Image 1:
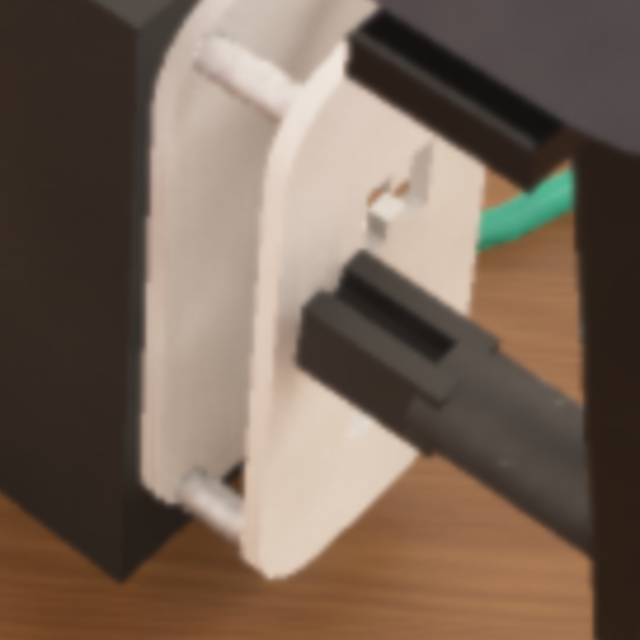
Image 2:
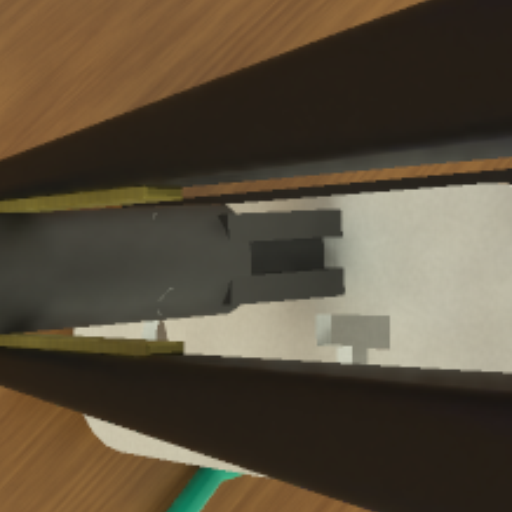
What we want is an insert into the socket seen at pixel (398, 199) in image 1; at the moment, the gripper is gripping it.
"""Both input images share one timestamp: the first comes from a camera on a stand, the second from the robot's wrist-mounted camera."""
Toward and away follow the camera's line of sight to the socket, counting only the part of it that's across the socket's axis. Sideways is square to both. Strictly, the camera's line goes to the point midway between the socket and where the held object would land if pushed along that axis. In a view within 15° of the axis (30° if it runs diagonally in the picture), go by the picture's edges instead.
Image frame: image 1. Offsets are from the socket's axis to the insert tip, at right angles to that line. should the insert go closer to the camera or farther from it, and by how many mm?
farther from the camera, 3 mm

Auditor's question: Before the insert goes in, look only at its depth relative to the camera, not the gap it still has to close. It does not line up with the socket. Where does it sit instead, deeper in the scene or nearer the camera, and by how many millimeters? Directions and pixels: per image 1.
Nearer the camera, 3 mm

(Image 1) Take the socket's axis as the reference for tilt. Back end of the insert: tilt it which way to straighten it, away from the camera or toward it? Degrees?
Toward the camera, 4°

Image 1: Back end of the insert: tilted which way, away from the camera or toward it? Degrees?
Away from the camera, 4°

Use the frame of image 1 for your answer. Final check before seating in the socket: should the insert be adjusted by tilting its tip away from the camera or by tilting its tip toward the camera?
It should be adjusted by tilting its tip 4° away from the camera.

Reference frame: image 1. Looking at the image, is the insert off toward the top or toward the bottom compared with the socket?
It's off toward the bottom of the image.

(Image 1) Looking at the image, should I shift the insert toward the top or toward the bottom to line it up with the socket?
Shift it toward the top of the image.

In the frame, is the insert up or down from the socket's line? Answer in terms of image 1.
It's down from the line in the frame.
